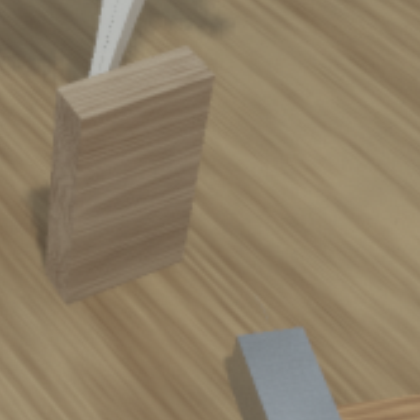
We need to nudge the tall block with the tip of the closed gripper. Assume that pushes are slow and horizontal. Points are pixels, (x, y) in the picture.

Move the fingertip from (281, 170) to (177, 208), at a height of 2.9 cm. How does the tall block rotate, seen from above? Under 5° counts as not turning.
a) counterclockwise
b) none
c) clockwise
b
